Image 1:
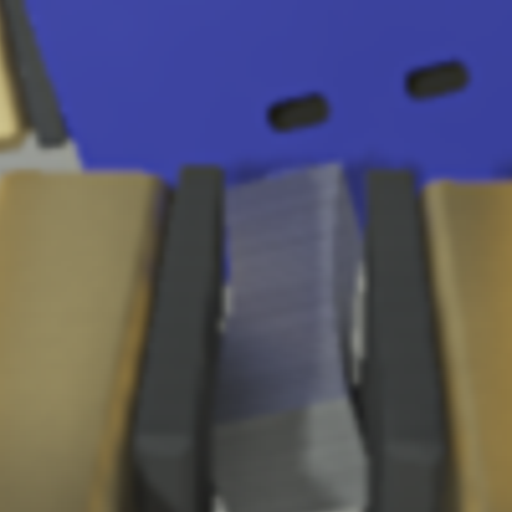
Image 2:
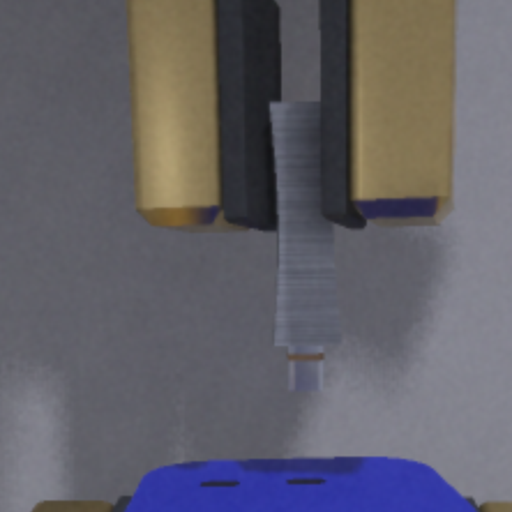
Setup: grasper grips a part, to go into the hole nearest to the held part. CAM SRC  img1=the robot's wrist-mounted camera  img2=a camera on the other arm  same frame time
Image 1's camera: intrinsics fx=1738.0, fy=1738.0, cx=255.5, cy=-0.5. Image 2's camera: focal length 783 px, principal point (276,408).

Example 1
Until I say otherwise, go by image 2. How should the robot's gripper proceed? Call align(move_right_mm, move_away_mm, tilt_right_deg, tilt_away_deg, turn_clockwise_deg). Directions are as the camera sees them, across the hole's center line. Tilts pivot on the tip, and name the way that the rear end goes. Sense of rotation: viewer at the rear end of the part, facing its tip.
align(-0.1, 0.1, 0, 0, 0)

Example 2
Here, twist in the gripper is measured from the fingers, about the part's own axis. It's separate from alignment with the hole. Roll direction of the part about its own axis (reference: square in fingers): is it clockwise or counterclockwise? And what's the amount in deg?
16 degrees counterclockwise

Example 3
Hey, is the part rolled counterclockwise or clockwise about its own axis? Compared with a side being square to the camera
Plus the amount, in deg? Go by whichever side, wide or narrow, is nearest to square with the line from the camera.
Unclear from this view: somewhere between 3 degrees clockwise and 28 degrees counterclockwise. I'd look again from closer, or from another side.
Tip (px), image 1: (294,181)
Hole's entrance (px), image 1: (298,113)
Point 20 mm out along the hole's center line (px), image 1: (295,258)
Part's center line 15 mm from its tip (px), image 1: (292,306)
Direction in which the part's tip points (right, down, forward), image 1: [0.03, -0.35, 0.93]
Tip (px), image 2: (306,390)
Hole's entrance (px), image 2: (306,481)
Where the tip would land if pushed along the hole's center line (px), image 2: (307,481)
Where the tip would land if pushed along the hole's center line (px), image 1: (296,112)

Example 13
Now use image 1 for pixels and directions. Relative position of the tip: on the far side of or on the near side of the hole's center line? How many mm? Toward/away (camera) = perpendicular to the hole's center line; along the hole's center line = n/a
0.1 mm to the near side
